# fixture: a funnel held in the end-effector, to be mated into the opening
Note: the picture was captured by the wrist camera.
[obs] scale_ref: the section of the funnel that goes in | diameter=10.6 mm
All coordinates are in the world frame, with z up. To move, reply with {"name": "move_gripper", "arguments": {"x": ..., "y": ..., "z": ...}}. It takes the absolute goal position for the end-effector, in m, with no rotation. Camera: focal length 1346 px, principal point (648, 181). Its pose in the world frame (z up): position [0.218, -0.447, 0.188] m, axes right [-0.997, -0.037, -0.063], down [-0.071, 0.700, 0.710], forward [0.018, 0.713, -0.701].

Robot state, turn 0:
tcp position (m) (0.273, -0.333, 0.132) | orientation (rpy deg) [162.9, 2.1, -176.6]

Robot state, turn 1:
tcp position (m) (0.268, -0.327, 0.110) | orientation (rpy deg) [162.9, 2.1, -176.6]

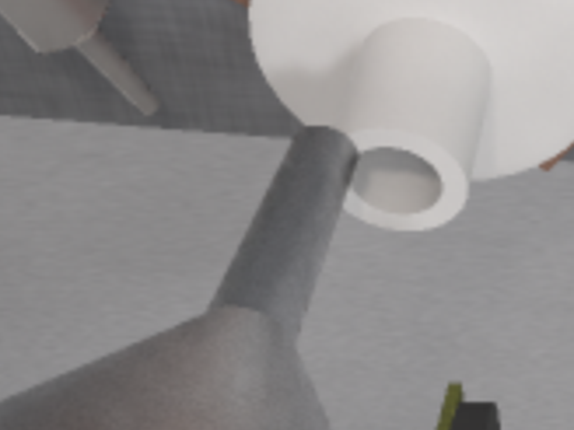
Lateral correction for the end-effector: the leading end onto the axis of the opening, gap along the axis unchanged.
{"name": "move_gripper", "arguments": {"x": 0.260, "y": -0.322, "z": 0.110}}
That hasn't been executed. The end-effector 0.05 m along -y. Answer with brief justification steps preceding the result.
Now at (0.268, -0.327, 0.110)
Move by (0.000, -0.050, 0.000)
x: 0.268 + 0.000 = 0.268
y: -0.327 - 0.050 = -0.377
z: 0.110 + 0.000 = 0.110
Answer: {"name": "move_gripper", "arguments": {"x": 0.268, "y": -0.377, "z": 0.110}}
